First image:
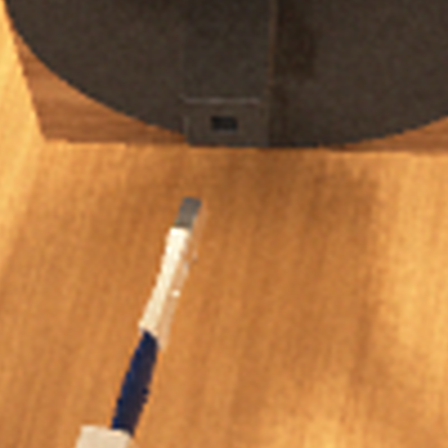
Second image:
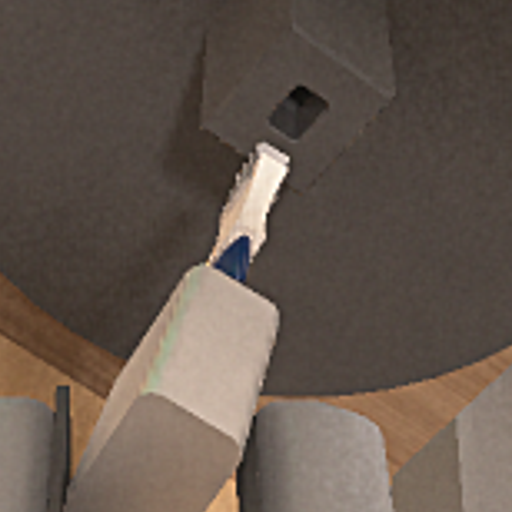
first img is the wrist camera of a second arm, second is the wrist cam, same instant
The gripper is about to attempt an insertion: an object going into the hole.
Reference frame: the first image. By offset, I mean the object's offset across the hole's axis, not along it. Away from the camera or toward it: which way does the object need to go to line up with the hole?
toward
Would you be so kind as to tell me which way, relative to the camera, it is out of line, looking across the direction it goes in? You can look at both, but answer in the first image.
Away from the camera
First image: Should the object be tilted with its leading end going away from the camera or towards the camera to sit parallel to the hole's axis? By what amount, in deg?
Towards, 2°
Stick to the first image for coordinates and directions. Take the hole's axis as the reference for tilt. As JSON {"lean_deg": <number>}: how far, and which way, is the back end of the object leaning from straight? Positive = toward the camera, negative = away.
{"lean_deg": 2}
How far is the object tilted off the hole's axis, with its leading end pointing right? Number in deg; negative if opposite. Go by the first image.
11
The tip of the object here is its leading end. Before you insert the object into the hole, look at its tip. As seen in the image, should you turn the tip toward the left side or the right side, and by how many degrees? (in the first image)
The left side, 11 degrees
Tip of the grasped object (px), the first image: (195, 205)
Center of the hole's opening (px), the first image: (224, 125)
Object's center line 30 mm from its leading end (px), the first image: (124, 423)
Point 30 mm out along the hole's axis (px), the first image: (206, 346)
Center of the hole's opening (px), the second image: (297, 114)
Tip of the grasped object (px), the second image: (262, 168)
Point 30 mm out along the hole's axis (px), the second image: (302, 322)
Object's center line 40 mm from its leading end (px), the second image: (175, 406)
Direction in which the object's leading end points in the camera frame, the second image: [0.20, -0.39, 0.90]
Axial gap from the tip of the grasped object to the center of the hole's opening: 11.1 mm
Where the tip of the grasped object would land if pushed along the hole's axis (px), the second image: (263, 100)
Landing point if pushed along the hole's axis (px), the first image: (202, 127)
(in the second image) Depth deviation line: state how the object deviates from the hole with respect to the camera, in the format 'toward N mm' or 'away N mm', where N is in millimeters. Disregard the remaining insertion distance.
toward 1.2 mm
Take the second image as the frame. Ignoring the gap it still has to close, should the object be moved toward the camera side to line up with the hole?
No
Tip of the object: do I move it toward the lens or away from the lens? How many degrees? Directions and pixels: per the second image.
Toward the lens, 10°
